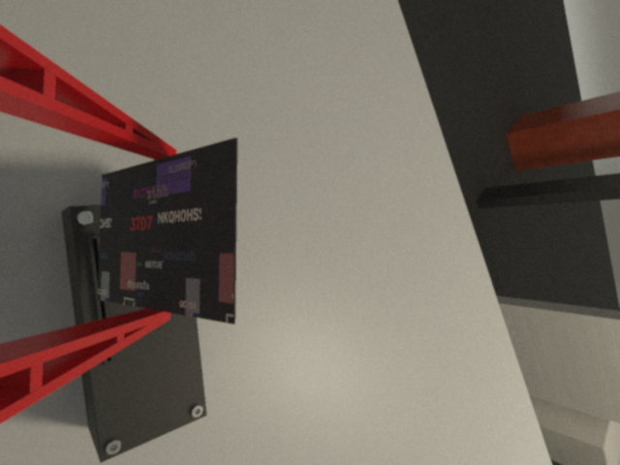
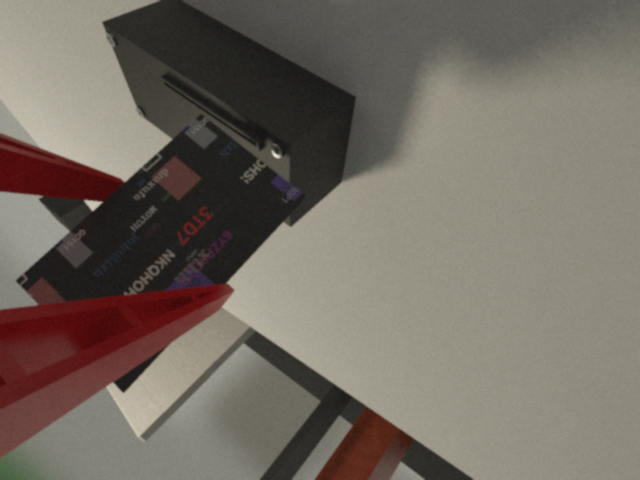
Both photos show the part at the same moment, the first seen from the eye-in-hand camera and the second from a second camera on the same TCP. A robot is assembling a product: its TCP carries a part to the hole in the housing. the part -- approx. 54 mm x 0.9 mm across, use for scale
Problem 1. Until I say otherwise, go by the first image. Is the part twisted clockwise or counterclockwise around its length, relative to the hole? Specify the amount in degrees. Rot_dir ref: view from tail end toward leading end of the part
8 degrees clockwise
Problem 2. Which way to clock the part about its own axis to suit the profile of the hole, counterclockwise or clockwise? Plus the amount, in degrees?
8 degrees counterclockwise
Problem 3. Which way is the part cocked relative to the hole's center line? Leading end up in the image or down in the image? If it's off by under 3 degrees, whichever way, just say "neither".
neither
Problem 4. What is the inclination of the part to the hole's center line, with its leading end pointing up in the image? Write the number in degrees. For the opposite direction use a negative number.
-1
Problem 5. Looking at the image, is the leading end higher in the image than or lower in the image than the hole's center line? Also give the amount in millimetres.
28 mm higher
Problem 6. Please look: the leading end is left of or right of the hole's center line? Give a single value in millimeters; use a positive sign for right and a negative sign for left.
-1
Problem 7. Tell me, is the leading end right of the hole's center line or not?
no
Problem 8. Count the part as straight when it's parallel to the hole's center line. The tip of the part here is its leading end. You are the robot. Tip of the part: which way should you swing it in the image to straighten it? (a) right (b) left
a
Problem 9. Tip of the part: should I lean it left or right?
Right.
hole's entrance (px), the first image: [102, 300]
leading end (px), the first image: [100, 236]
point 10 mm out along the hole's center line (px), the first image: [106, 303]
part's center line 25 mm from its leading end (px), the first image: [129, 235]
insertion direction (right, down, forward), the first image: [-0.63, 0.01, 0.78]
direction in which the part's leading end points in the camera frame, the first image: [-0.80, 0.03, 0.59]
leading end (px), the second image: [252, 153]
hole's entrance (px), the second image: [207, 112]
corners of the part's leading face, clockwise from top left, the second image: [203, 115], [303, 193], [303, 194], [204, 116]
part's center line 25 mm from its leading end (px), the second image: [204, 200]
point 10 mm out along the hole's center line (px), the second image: [187, 123]
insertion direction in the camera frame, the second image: [0.64, -0.61, 0.46]
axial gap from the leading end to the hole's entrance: 3 mm
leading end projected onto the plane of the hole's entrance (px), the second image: [257, 149]
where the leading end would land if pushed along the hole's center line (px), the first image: [99, 236]
